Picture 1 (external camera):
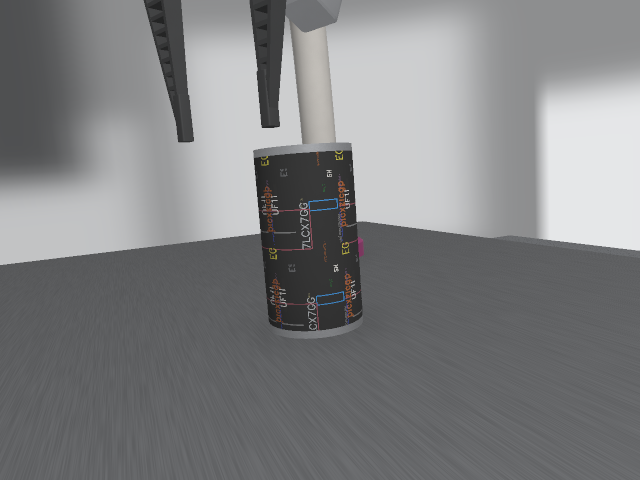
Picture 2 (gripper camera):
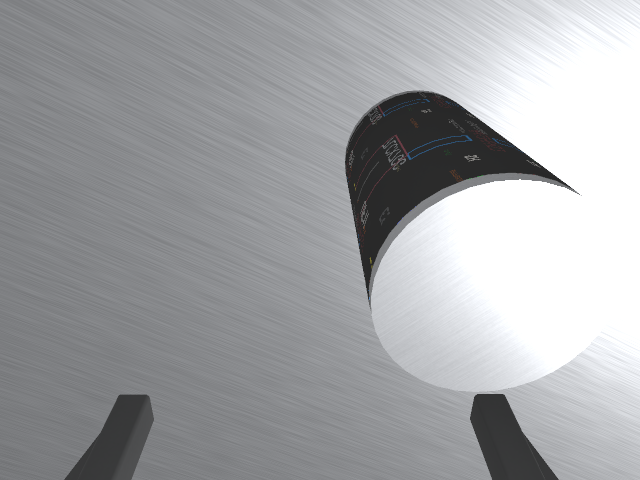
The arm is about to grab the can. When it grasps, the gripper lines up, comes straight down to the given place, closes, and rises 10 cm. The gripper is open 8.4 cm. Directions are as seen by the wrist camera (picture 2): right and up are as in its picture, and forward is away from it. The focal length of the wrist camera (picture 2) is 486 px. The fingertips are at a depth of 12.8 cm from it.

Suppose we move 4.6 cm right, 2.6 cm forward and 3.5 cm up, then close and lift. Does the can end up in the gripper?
Yes.

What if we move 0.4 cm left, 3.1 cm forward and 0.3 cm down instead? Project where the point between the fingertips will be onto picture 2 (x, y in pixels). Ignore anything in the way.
(300, 382)

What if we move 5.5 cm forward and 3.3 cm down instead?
(314, 444)
